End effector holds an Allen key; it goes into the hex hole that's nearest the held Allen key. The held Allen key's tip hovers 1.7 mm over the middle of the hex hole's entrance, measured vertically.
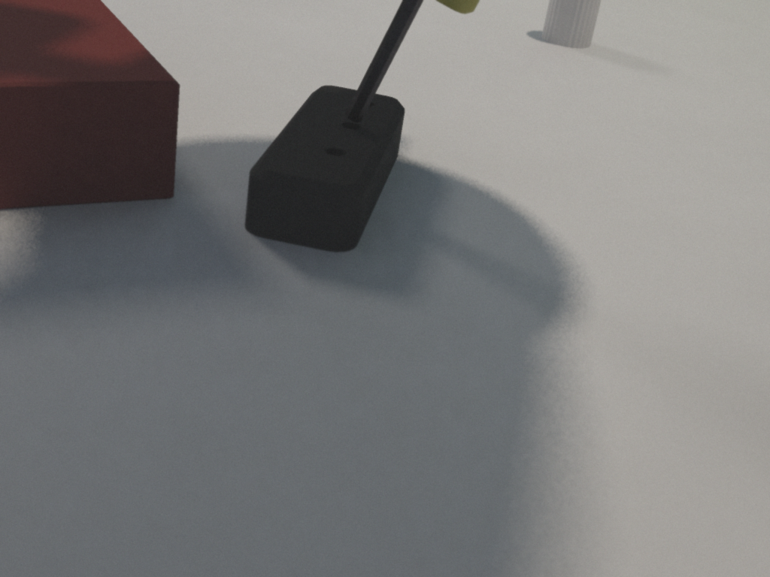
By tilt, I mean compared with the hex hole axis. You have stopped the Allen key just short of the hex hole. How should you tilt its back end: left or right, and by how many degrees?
Left, 18°
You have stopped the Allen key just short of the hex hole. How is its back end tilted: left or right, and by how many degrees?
Right, 18°
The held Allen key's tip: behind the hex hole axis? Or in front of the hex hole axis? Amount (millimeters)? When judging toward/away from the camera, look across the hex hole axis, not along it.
0.0 mm
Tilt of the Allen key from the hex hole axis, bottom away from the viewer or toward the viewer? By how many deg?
3° away
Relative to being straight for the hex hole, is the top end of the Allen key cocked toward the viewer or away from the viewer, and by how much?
Toward the viewer, 3°
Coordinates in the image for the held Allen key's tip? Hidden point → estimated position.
(352, 118)
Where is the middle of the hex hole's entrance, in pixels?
(351, 126)
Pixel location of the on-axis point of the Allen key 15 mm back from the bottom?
(383, 57)
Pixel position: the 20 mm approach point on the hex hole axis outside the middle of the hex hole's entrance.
(364, 33)
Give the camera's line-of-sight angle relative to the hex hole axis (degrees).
71
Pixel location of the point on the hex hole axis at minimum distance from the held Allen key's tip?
(352, 118)
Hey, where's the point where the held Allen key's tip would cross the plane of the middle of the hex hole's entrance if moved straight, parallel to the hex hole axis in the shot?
(351, 125)
